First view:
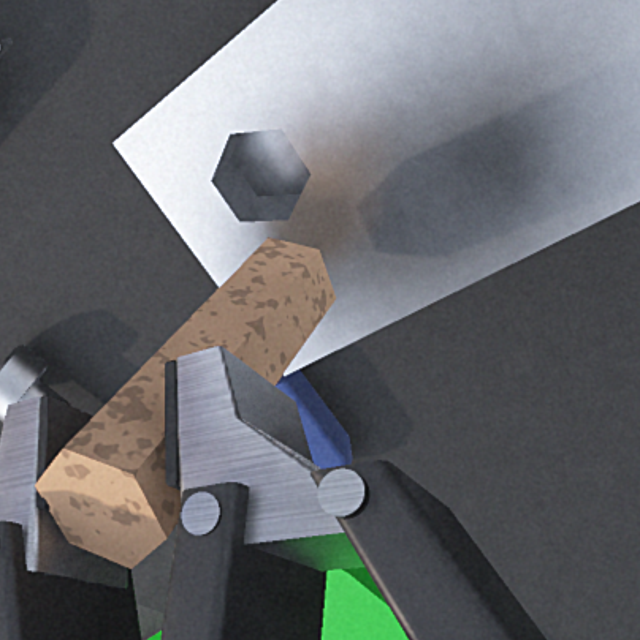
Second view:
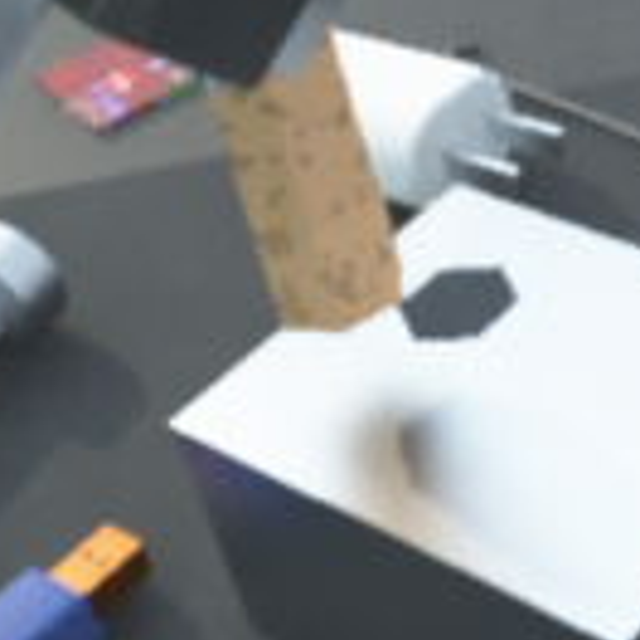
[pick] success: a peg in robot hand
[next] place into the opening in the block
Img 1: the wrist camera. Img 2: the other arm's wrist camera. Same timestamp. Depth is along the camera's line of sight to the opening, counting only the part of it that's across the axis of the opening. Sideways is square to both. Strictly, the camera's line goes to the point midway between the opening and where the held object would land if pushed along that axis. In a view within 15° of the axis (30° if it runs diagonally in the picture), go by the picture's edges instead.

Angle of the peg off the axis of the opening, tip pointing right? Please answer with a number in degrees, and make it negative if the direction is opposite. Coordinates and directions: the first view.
7
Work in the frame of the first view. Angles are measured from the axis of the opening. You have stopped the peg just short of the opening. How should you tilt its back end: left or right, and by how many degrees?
Right, 7°
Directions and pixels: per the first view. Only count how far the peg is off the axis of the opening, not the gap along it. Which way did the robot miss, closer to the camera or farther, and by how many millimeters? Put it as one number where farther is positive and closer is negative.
+9 mm
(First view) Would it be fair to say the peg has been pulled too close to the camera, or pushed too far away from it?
pushed
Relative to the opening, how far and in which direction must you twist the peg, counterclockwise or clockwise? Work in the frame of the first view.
Twist it 13° counterclockwise.
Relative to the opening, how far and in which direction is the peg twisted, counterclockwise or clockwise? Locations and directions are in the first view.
It's twisted 13° clockwise.
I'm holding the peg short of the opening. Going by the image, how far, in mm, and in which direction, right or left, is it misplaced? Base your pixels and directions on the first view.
14 mm, right
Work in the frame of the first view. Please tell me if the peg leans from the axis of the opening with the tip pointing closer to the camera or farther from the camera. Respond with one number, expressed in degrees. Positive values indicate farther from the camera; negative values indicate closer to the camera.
-3
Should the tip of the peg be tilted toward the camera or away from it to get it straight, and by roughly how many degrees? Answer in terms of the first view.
Away from the camera, 3°
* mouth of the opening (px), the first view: (259, 177)
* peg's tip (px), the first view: (286, 285)
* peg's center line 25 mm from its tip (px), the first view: (231, 351)
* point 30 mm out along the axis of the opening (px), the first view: (212, 242)
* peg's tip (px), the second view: (344, 298)
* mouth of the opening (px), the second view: (458, 303)
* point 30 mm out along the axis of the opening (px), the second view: (409, 131)
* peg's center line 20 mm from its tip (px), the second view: (305, 169)
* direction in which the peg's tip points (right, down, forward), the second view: [0.18, 0.90, 0.40]
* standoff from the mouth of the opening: 13 mm
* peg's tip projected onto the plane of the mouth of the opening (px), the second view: (367, 370)
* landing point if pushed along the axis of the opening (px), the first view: (301, 256)
